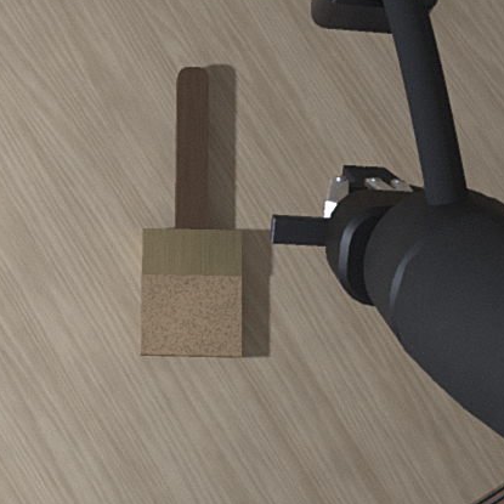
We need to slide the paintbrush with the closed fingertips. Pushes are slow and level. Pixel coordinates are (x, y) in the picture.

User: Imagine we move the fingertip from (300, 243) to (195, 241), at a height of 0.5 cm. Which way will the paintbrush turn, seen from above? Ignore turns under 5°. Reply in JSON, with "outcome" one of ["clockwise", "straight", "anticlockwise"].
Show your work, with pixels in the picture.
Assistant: In the picture, it goes mostly left.
The center of mass is at (191, 242).
The push's line passes through the center of mass.
Pushing left, through the center of mass, slides it with almost no turn.
Answer: {"outcome": "straight"}
